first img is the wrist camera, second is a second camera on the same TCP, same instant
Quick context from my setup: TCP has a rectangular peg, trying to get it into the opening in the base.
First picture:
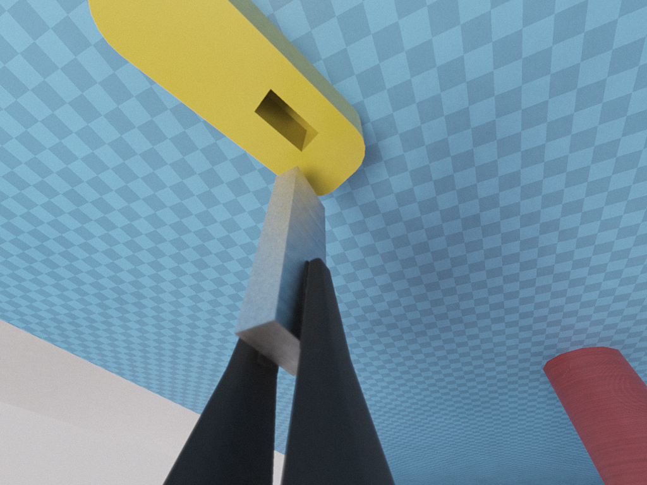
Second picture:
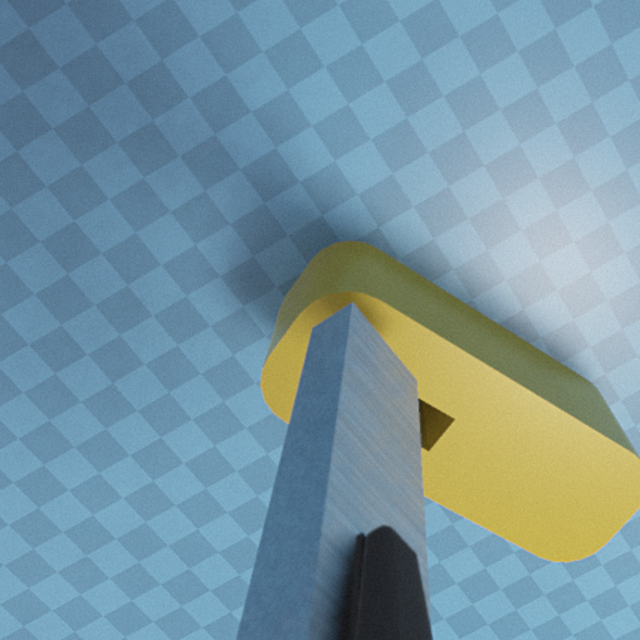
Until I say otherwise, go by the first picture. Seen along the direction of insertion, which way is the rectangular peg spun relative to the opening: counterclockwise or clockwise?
It's spun clockwise.
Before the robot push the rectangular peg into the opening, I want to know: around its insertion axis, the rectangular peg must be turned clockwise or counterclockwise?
Counterclockwise
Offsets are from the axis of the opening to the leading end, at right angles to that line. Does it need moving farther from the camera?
No.
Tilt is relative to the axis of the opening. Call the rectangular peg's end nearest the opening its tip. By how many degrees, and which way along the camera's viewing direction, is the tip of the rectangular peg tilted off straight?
2° away from the camera
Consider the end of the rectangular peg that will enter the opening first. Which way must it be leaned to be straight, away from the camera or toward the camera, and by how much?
Toward the camera, 2°
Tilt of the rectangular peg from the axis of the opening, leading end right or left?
left
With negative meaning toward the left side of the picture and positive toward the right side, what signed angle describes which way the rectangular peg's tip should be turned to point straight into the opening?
+2°
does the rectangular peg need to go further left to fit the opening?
yes
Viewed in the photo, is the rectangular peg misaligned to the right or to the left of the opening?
Right
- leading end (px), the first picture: (301, 193)
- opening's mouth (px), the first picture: (287, 122)
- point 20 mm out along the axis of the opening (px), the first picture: (278, 144)
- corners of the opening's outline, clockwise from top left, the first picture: (270, 88), (318, 133), (301, 152), (254, 111)
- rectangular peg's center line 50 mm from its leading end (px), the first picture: (291, 292)
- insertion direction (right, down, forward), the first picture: [0.04, -0.66, 0.75]
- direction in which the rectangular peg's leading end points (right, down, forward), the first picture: [-0.02, -0.64, 0.77]
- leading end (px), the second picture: (365, 354)
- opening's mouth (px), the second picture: (402, 413)
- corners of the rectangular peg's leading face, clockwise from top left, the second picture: (312, 327), (352, 302), (417, 380), (377, 403)
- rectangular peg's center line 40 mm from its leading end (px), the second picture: (349, 557)
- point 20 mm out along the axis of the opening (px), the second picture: (409, 488)
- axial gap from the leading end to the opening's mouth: 11 mm
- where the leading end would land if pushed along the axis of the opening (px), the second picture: (365, 324)
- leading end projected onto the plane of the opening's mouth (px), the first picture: (304, 179)
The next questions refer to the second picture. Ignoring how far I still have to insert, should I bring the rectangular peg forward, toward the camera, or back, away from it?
I should bring it back.
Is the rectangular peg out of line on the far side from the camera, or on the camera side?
On the camera side, 23 mm.
